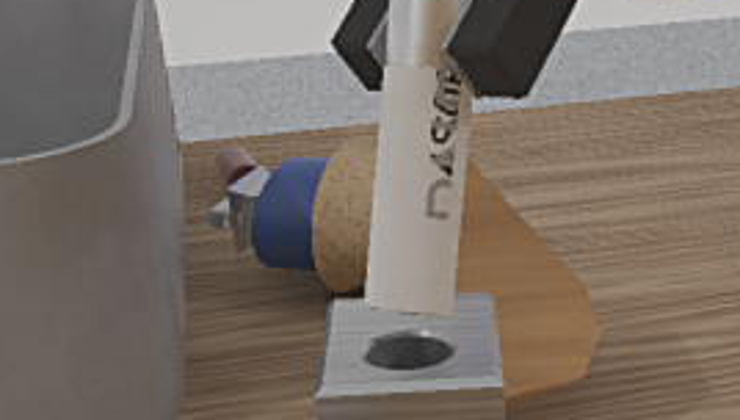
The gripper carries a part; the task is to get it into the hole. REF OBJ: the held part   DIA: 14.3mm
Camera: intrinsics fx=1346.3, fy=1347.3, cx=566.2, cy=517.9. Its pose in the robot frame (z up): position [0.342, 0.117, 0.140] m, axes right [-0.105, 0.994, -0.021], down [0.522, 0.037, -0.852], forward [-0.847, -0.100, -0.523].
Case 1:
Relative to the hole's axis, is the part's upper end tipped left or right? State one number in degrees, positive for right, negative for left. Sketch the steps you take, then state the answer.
Lower end at (408, 311)
30 mm back along its center line: (425, 122)
If it were straight, that would be at (392, 127)
The difference has a component of 34.4 px right
At about 6.44 px/mm, that's 34.4 / 6.44 = 5.3 mm
Its upper end leans asin(5.3 / 30) = 10° that way, so its lower end points left
Answer: 10
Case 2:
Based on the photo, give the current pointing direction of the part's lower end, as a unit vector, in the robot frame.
[0.34, -0.10, -0.94]
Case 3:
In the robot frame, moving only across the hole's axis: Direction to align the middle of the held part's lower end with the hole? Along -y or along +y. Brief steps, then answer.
Move right ≈ -0.5 mm, along [-0.24, 0.97, 0.00]
Move to the far side ≈ 2.5 mm, along [-0.97, -0.24, 0.00]
y: -0.5 × 0.97 + 2.5 × -0.24 = -1.1 mm
Answer: -y
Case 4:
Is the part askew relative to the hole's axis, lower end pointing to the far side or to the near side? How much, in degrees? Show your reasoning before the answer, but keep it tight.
If it were straight, the part would be seen about 68° from end-on
It's seen about 86° from end-on
Its upper end leans 86 - 68 = 18° to the far side, so its lower end points to the near side
Answer: near side, 18 degrees
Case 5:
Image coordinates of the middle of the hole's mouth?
(408, 349)
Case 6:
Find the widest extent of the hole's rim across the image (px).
88 px
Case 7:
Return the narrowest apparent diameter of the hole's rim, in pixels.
36 px
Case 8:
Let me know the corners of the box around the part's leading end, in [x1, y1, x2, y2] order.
[364, 305, 451, 316]
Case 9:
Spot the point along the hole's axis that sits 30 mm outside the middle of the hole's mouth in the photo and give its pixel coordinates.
(392, 174)
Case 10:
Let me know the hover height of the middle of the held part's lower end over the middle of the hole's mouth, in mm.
8.0 mm
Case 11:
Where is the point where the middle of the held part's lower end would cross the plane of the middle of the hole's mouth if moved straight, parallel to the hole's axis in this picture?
(412, 355)
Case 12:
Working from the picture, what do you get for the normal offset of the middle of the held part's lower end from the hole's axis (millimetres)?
2.6 mm
